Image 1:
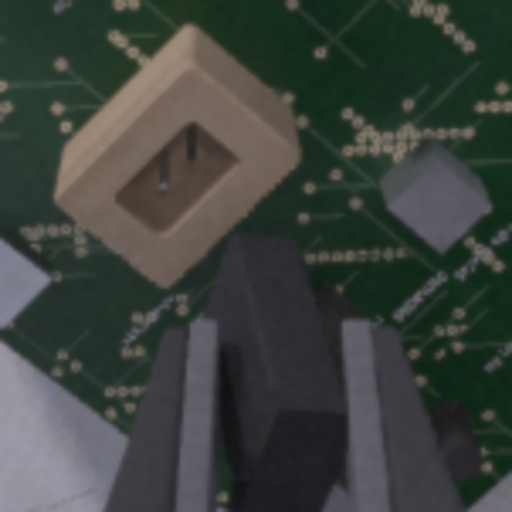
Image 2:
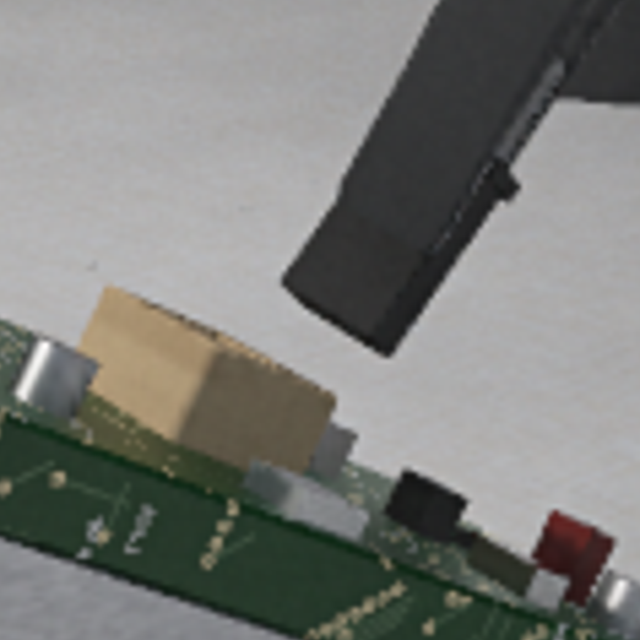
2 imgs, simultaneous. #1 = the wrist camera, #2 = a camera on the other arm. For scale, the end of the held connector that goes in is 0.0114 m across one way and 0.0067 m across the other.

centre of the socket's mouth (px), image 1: (177, 180)
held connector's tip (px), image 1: (247, 281)
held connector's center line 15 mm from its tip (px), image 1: (281, 412)
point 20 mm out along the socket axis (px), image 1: (174, 311)
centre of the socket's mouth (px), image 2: (222, 339)
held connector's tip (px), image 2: (333, 322)
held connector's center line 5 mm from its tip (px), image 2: (363, 278)
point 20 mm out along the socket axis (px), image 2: (315, 141)
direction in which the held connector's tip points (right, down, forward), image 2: [-0.57, 0.82, -0.08]
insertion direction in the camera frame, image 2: [-0.43, 0.90, 0.04]
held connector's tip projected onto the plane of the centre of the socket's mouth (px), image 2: (307, 376)
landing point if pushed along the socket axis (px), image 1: (244, 247)
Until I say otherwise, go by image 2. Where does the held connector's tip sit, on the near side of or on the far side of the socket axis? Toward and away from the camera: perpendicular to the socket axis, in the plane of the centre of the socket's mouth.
far side
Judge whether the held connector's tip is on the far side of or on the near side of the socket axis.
far side
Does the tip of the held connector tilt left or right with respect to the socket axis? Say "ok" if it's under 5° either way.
left
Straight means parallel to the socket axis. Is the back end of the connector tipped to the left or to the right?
right
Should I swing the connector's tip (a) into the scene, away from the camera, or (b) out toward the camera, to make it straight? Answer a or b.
a
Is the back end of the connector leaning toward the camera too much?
No
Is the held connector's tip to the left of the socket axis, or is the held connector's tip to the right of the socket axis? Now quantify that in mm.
8.6 mm right
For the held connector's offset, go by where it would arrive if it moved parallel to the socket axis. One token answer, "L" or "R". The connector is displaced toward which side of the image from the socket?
R
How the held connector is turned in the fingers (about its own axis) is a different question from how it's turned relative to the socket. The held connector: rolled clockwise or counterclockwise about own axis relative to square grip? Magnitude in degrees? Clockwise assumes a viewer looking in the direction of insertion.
19° clockwise
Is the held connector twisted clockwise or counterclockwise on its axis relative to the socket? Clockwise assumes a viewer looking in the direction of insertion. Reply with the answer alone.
counterclockwise
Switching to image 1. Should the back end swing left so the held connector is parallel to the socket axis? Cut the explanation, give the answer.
yes
